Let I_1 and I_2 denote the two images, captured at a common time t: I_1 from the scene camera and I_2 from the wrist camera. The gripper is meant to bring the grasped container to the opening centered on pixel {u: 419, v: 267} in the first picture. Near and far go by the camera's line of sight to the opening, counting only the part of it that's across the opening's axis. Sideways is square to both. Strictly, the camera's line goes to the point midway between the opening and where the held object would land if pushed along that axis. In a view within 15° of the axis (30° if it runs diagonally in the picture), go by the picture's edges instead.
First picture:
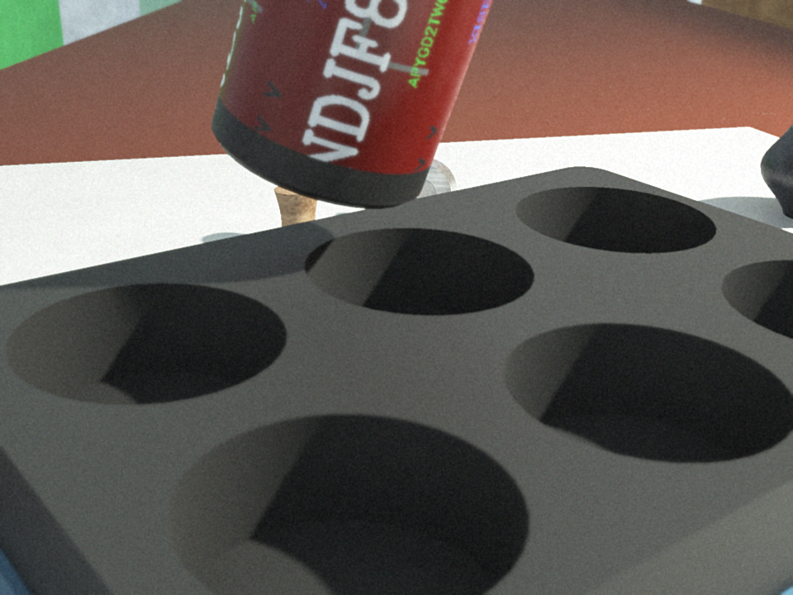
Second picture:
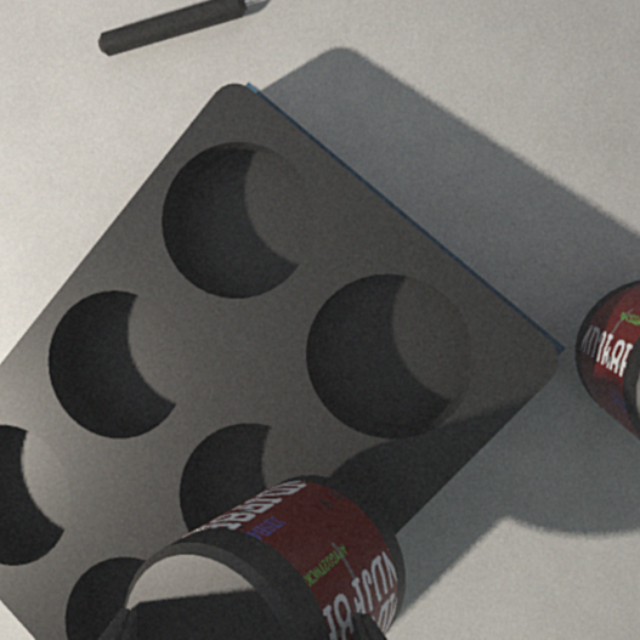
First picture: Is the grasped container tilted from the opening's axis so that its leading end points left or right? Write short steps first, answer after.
Leading end at (316, 161)
30 mm back along its center line: (357, 33)
If it were straight, that would be at (317, 24)
The difference has a component of 39.6 px right
At about 4.72 px/mm, that's 39.6 / 4.72 = 8.4 mm
Its tail end leans asin(8.4 / 30) = 16° that way, so its leading end points left
Final answer: left

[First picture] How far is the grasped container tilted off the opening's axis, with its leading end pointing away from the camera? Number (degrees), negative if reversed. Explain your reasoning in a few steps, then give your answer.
If it were straight, the grasped container would be seen about 74° from end-on
It's seen about 70° from end-on
Its tail end leans 74 - 70 = 4° toward the camera, so its leading end points away from the camera
Final answer: 4

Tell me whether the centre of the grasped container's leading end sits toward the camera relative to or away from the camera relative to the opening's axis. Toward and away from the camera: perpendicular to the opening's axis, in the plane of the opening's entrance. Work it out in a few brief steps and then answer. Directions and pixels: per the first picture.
The first picture: leading end at (316, 161), opening at (419, 267)
The second picture: leading end at (325, 558), opening at (253, 500)
Let g be the gap along the axis, d the offset away from the first picture's camera, and s the offset to the right in the first picture
s ≈ -23.6 mm
In the first picture it looks 22.6 mm out along the axis: 0.93 g + 0.38 d + 0.02 s = 22.6
In the second picture it looks 25.9 mm across the axis (right is positive): 0.72 d - 0.69 s = 25.9
Solving: g = 19.4 mm, d = 13.4 mm
Final answer: away
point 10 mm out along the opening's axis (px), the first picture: (421, 224)
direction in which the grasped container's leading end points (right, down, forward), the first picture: [-0.32, 0.84, 0.43]
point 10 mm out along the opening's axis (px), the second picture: (245, 511)
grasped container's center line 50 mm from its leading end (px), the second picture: (234, 635)
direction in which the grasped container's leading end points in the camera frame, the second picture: [0.53, -0.02, 0.85]
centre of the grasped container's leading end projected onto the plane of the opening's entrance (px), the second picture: (333, 533)
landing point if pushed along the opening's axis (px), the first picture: (315, 242)
